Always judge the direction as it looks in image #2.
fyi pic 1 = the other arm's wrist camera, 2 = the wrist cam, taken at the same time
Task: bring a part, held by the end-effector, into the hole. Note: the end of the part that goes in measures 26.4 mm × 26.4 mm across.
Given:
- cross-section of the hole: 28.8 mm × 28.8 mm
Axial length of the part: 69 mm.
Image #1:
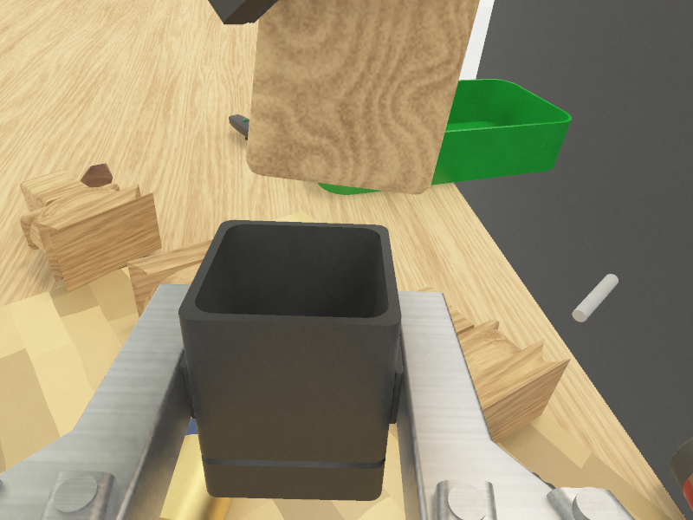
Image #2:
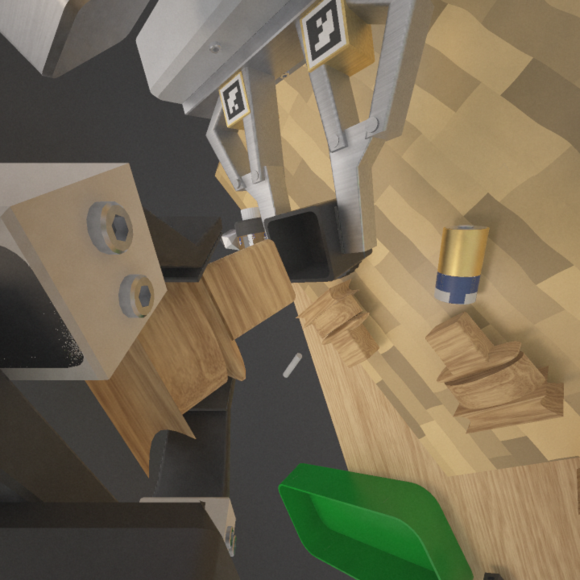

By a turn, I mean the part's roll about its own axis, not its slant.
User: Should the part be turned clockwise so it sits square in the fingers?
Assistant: yes
